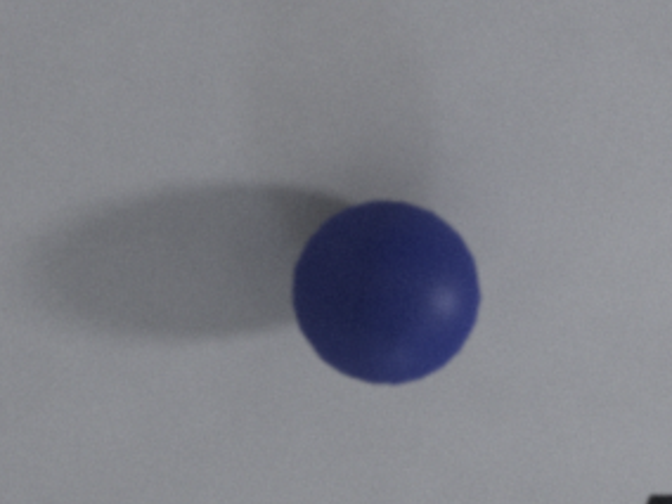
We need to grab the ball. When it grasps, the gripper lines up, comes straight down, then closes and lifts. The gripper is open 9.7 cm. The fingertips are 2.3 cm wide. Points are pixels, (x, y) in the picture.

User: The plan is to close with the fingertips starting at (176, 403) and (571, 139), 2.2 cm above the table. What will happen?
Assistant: It's held firmly, and lifts cleanly.
